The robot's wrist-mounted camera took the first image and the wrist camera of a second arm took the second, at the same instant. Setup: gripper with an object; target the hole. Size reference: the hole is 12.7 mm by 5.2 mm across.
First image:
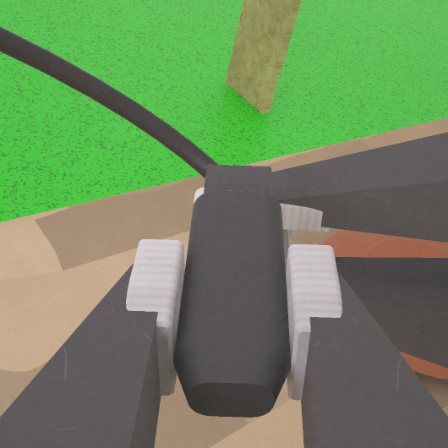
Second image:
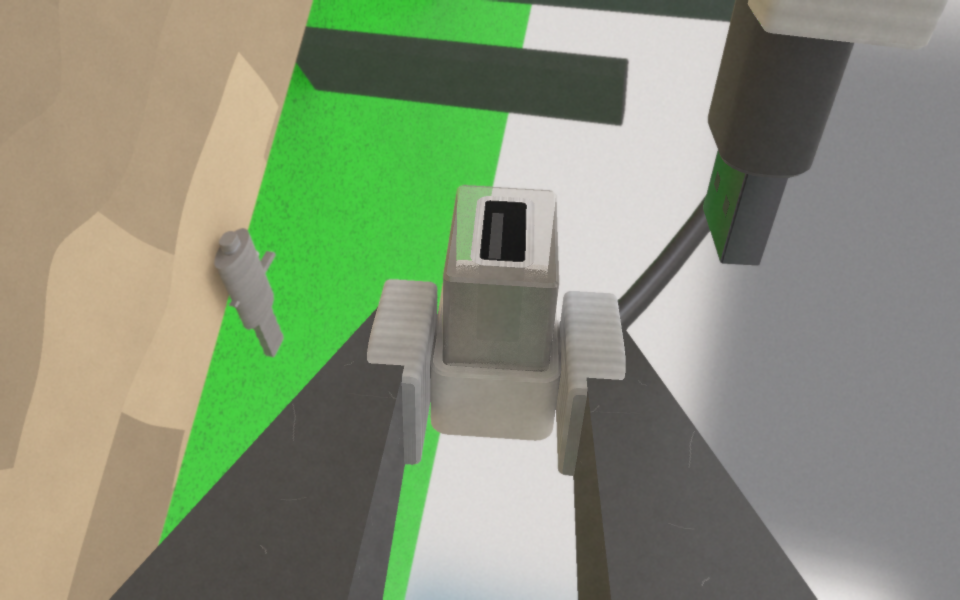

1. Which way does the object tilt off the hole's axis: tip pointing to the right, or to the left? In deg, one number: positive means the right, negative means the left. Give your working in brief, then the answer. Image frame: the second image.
Tip at [729, 236]
20 mm back along its center line: [776, 73]
If it were straight, that would be at [776, 73]
The difference has a component of 0.1 px to the left
At about 10.24 px/mm, that's 0.1 / 10.24 = 0.0 mm
Its back end leans asin(0.0 / 20) = 0° that way
Answer: 0

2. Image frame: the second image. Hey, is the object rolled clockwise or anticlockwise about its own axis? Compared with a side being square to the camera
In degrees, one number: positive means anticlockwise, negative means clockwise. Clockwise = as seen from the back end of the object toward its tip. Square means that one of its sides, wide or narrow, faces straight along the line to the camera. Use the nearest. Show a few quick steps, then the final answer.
Across its tip, its midline runs from [710, 235] to [748, 237]
Square to the camera, that would run from [710, 231] to [748, 240]
So it's rolled about 19° anticlockwise
Answer: 19

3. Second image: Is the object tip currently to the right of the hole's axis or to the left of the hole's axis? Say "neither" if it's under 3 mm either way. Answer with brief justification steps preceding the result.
Tip at [729, 236], hole at [504, 229]
Gap along the axis ≈ 0.2 mm
Pushed straight in, it lands at [729, 237]
Its miss has a component of 222.7 px to the right
Scale that way ≈ 8.56 px/mm
Offset = 222.7 / 8.56 = 26.0 mm
Answer: Right

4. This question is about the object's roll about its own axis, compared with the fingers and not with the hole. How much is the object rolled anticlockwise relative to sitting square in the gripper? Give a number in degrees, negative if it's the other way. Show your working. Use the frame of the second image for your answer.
Across its tip, its midline runs from [710, 235] to [748, 237]
Square in the fingers, that would run from [710, 235] to [748, 237]
So it's rolled about 0°
Answer: 0

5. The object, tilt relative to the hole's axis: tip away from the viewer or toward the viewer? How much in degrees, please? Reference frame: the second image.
0°
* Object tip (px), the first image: [238, 175]
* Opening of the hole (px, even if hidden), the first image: [241, 280]
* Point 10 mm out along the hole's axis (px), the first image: [240, 313]
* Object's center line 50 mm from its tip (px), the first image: [231, 386]
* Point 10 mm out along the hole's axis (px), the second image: [509, 153]
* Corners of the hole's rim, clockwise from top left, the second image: [485, 200], [526, 202], [525, 262], [479, 260]
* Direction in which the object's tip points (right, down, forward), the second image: [-0.03, 0.78, 0.63]
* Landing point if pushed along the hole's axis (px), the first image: [238, 174]
